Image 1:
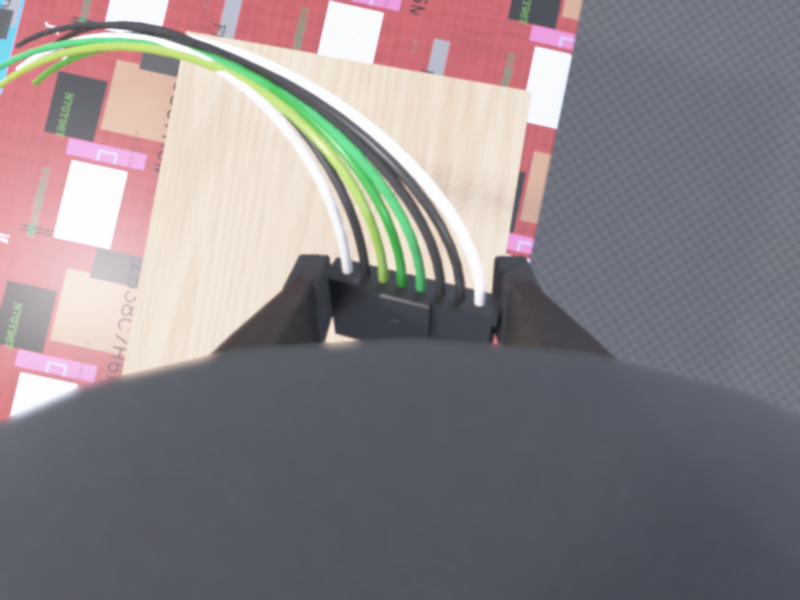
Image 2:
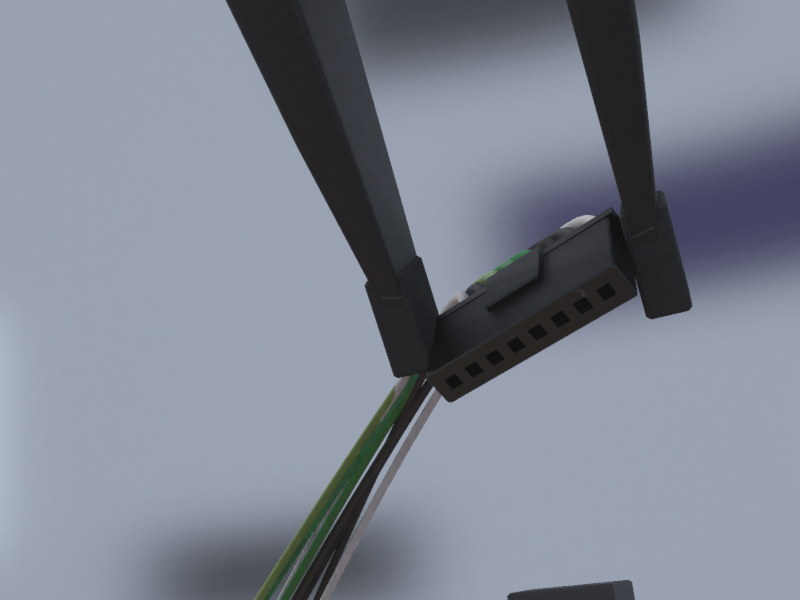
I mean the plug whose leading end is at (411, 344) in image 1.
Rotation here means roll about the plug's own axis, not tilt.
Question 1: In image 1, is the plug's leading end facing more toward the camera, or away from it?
away
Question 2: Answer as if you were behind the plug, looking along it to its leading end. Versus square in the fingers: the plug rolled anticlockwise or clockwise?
clockwise
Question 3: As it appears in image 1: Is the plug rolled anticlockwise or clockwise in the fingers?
clockwise
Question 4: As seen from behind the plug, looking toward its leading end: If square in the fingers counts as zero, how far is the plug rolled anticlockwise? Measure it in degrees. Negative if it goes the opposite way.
-19.2
